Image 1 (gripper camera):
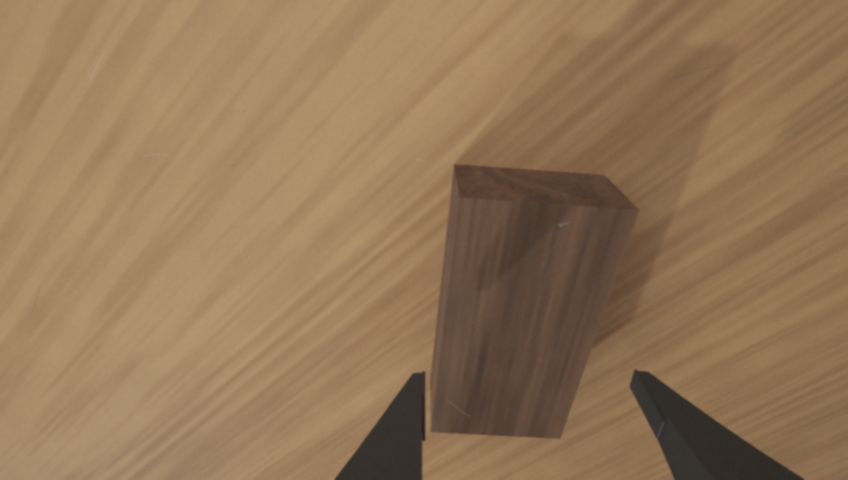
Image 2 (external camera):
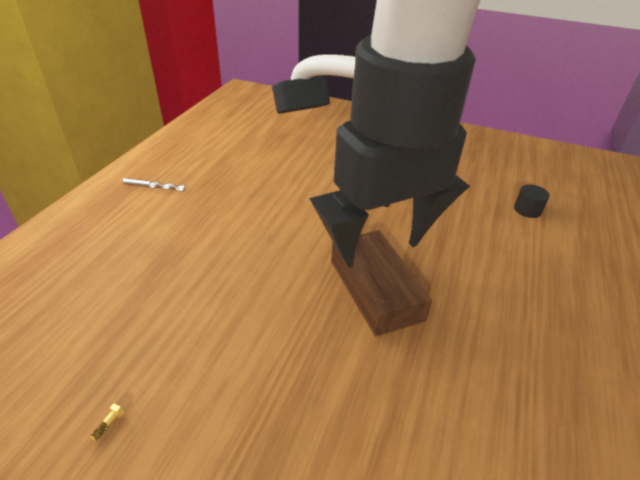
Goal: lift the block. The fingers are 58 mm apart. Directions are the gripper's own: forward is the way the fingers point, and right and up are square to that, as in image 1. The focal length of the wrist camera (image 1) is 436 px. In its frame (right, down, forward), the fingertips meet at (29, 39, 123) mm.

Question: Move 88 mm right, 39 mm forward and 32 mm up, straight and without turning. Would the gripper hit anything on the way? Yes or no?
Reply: Yes

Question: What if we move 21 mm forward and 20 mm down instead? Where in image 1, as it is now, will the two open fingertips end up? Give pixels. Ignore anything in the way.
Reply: (426, 374) and (593, 372)

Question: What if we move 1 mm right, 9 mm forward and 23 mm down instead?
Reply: (428, 408) and (606, 407)
